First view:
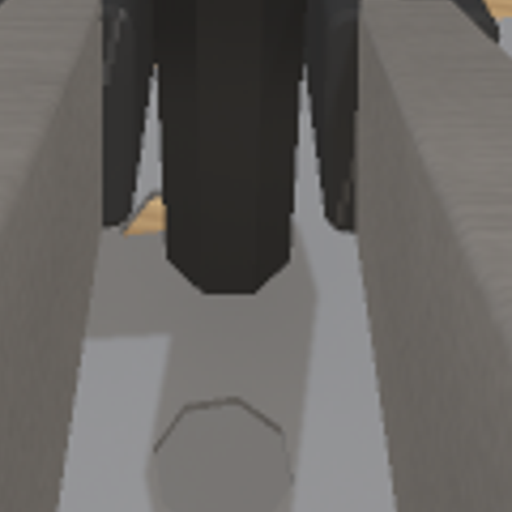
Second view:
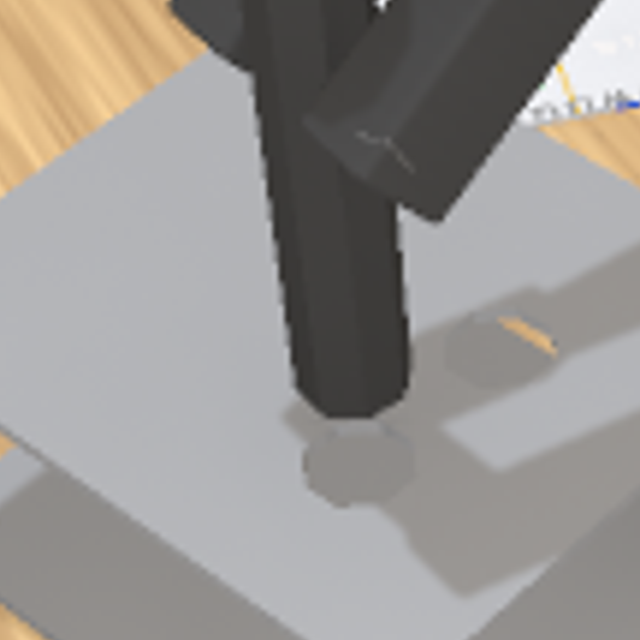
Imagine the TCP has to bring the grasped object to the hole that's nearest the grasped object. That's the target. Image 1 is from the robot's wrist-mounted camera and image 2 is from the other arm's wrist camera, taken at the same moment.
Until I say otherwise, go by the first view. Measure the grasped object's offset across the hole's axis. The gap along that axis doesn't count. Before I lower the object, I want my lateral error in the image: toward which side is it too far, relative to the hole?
The right.
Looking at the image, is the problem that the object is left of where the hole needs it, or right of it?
It's right of it.
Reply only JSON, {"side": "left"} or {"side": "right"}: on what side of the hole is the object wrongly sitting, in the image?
{"side": "right"}
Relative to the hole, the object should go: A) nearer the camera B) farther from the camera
B
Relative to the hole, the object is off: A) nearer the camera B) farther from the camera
A
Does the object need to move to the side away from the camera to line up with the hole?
Yes
